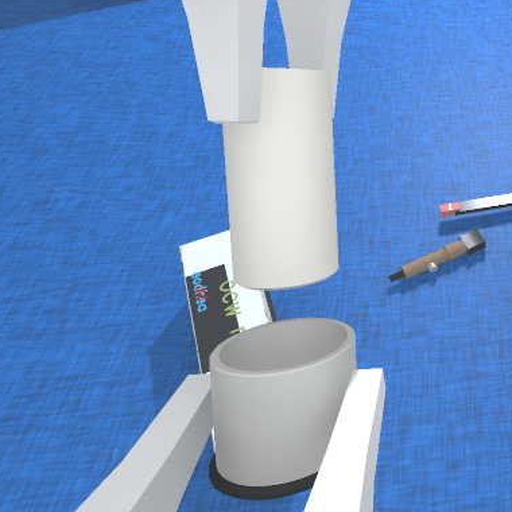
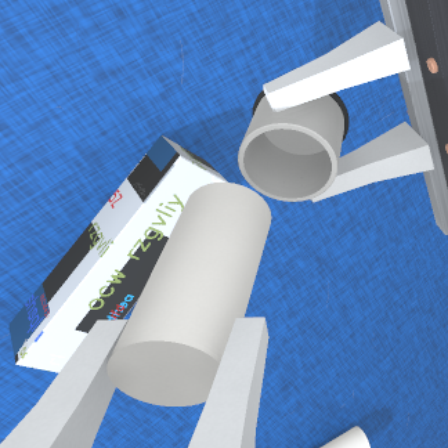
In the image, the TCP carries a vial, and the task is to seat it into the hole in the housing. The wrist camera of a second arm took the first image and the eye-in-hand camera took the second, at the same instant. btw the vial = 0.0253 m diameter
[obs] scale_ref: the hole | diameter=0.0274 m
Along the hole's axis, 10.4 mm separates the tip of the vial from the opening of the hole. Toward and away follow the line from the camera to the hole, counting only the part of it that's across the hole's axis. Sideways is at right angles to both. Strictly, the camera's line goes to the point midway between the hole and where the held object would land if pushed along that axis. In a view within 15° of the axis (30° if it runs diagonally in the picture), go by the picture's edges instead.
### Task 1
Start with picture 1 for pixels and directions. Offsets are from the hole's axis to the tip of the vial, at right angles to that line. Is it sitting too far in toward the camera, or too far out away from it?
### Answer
Too far out away from it

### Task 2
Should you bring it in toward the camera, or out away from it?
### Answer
In toward the camera

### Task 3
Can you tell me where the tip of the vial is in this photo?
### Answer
(288,275)

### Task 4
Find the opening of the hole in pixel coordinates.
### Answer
(286,342)

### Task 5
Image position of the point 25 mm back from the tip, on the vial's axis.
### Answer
(283,184)

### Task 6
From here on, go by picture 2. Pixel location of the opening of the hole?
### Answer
(288,165)

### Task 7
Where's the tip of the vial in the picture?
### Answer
(230,212)

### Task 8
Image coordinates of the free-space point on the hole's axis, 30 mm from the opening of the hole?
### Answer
(268,230)

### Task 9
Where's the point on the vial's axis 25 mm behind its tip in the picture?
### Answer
(206,274)

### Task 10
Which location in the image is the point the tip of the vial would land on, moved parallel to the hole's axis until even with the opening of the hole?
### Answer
(238,190)

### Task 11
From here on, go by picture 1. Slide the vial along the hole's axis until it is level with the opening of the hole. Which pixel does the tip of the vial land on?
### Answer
(289,312)
